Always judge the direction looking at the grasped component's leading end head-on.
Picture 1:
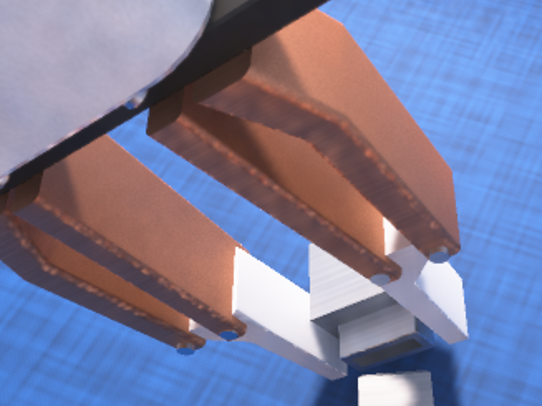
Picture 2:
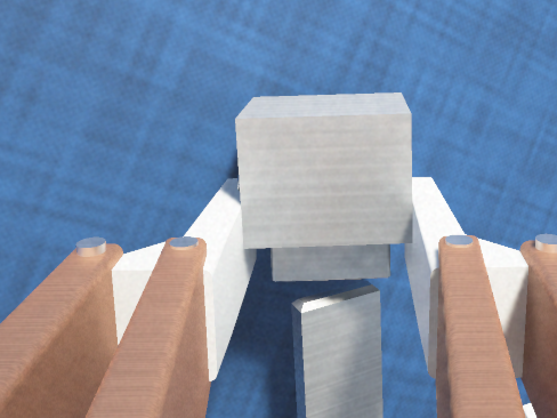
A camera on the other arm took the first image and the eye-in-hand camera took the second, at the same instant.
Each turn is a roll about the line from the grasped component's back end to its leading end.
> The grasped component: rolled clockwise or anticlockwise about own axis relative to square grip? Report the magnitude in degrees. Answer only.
0°

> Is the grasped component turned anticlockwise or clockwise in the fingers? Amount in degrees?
0°
